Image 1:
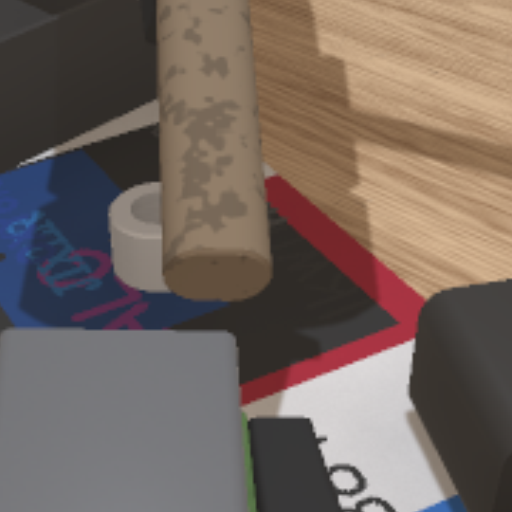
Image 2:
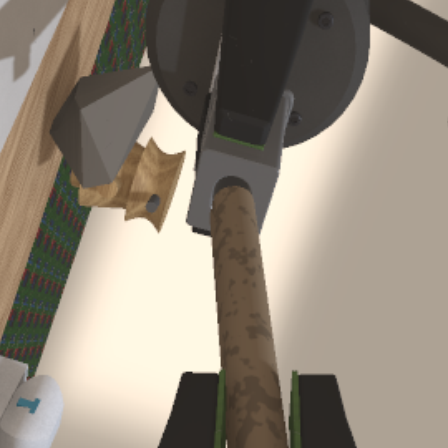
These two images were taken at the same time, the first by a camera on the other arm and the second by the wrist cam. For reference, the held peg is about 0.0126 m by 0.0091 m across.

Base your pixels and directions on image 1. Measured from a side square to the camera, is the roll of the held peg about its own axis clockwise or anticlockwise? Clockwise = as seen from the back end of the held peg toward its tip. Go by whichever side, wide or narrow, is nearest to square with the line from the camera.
anticlockwise
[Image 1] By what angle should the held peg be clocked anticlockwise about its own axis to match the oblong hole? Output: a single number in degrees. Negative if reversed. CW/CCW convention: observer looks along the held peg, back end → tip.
-2
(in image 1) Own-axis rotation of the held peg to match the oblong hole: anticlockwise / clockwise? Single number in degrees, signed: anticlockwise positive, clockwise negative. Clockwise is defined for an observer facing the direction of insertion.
-2
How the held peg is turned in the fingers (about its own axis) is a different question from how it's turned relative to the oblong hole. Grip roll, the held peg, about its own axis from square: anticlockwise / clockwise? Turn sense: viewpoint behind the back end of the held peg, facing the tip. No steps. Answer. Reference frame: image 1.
clockwise
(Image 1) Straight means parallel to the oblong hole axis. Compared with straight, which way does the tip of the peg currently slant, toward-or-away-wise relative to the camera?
Away from the camera
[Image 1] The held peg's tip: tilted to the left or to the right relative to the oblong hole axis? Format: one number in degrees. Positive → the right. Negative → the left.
+1
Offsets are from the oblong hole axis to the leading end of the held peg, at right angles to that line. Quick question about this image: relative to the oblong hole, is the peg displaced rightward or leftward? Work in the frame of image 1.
It's displaced rightward.
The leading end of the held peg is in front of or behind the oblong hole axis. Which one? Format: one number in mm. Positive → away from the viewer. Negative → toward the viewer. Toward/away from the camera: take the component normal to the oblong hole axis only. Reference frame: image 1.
+1
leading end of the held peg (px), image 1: (217, 278)
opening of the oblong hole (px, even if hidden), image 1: (117, 398)
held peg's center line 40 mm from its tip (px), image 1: (204, 43)
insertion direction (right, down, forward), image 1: [-0.02, 0.74, -0.67]
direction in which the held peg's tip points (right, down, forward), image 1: [0.00, 0.86, -0.51]
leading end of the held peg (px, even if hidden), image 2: (231, 208)
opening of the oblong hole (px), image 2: (230, 198)
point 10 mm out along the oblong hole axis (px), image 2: (225, 222)
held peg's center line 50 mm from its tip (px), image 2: (250, 388)
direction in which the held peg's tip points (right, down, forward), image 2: [-0.08, -0.79, 0.61]
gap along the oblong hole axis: 20 mm
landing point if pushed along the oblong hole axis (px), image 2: (240, 161)
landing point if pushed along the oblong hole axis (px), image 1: (224, 400)
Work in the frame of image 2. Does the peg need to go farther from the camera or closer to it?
Farther from the camera, by 11 mm.
